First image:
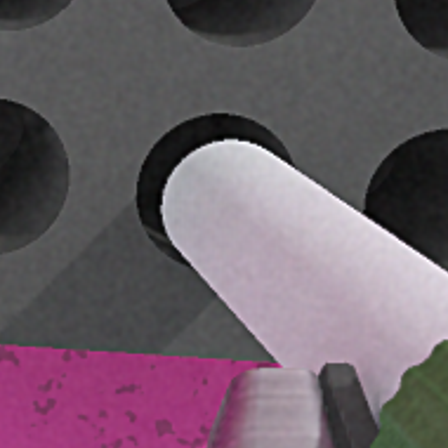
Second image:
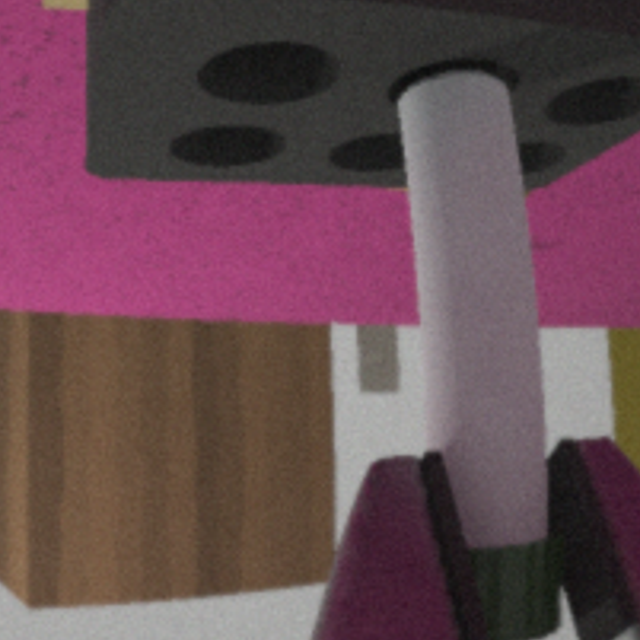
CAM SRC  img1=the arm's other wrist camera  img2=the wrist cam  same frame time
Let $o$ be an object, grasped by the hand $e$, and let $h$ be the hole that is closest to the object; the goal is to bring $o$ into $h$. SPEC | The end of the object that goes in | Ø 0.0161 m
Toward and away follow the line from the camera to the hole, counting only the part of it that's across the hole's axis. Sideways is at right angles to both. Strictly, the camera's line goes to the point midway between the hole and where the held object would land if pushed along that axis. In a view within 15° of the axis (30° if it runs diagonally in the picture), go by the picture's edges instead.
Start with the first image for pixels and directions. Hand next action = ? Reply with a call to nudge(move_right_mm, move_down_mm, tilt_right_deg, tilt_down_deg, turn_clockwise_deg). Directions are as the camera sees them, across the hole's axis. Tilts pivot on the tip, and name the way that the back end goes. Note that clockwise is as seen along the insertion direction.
nudge(-0.8, -1.0, 0, 0, 0)
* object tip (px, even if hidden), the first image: [226, 203]
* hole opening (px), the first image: [216, 192]
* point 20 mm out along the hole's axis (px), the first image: [278, 246]
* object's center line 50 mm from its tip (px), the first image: [432, 384]
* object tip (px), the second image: [452, 92]
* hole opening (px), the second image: [453, 88]
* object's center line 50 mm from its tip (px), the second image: [486, 453]
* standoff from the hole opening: 1 mm
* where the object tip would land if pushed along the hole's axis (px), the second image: [451, 85]
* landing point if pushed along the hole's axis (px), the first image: [223, 200]
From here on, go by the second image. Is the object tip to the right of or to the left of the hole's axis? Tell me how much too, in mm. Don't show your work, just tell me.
0 mm
